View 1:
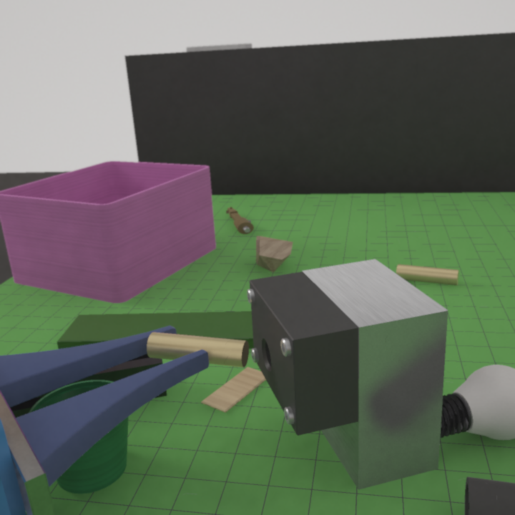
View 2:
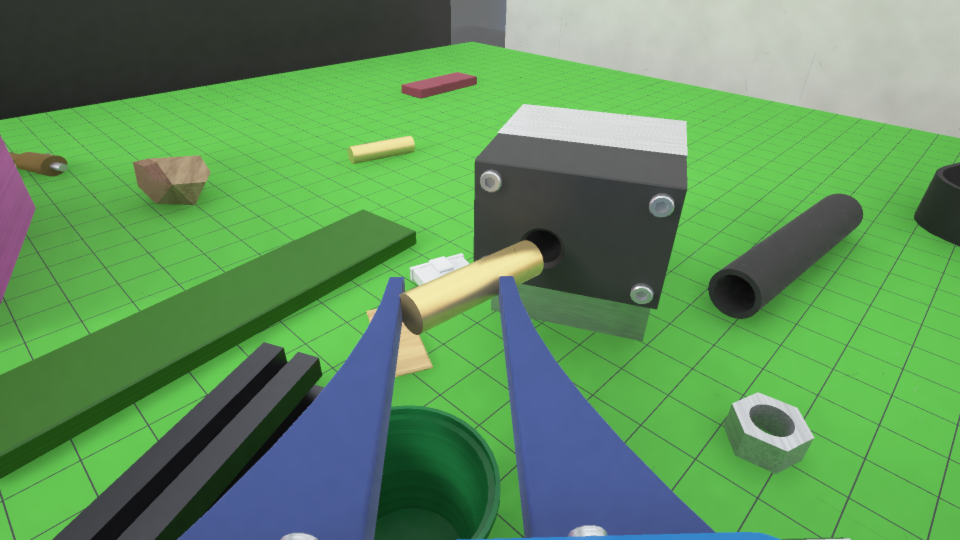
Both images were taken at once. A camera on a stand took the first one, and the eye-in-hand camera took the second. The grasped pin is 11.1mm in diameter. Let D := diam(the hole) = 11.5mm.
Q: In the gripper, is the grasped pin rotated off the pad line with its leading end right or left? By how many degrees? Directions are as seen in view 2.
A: 51° right

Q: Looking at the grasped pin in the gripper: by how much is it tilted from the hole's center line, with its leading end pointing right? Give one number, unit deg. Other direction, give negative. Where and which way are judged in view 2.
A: 30

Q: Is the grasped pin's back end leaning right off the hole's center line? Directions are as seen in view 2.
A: no
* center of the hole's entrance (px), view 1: (266, 354)
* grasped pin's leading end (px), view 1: (245, 354)
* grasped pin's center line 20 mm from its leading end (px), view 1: (200, 349)
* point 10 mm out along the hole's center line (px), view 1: (243, 359)
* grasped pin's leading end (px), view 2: (529, 258)
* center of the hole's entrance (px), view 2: (541, 248)
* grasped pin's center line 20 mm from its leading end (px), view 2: (478, 282)
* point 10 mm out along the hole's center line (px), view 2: (534, 265)
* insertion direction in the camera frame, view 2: [0.30, -0.51, 0.80]
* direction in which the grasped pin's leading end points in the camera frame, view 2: [0.75, -0.34, 0.57]
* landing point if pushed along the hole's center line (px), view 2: (535, 244)
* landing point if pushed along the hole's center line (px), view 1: (264, 350)
